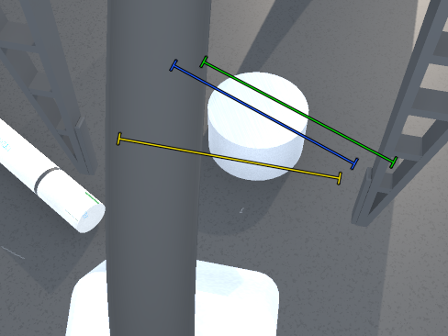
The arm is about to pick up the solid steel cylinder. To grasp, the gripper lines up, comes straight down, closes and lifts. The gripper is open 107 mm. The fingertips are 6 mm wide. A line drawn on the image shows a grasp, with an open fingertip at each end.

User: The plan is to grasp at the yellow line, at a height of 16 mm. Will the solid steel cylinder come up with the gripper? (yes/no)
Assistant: no
